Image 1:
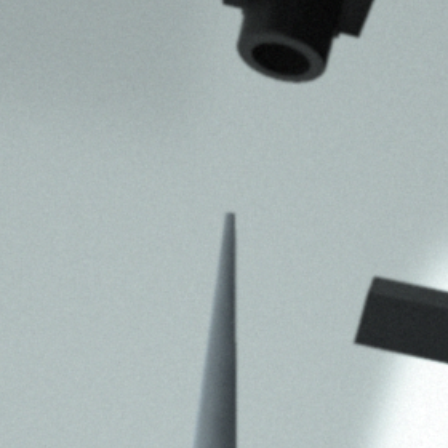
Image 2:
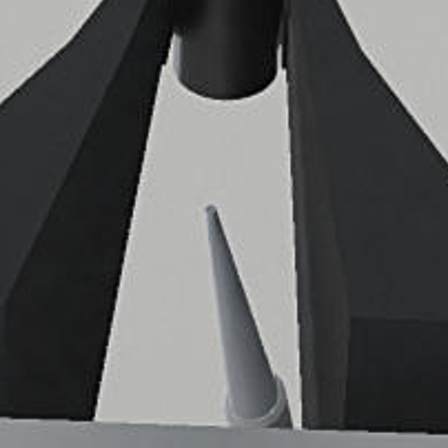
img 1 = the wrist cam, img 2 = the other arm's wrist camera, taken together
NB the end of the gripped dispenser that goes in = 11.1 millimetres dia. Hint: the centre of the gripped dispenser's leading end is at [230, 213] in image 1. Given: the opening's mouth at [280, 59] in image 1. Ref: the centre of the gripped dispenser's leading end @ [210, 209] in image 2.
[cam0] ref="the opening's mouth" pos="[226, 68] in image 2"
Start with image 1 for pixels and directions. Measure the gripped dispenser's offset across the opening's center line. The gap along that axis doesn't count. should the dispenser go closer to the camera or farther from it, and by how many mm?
farther from the camera, 2 mm
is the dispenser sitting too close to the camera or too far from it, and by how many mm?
too close to the camera, 2 mm
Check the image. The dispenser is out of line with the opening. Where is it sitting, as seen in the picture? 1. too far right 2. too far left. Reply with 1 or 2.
2
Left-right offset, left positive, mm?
3 mm
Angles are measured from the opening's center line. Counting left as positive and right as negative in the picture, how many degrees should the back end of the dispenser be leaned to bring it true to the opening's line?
11°
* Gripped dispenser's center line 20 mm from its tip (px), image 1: [223, 312]
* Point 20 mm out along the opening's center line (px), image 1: [255, 163]
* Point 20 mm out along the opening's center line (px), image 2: [224, 154]
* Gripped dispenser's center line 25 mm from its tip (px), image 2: [231, 300]
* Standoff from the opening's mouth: 31 mm
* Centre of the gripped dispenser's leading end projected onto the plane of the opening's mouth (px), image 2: [212, 76]
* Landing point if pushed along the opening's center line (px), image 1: [269, 50]
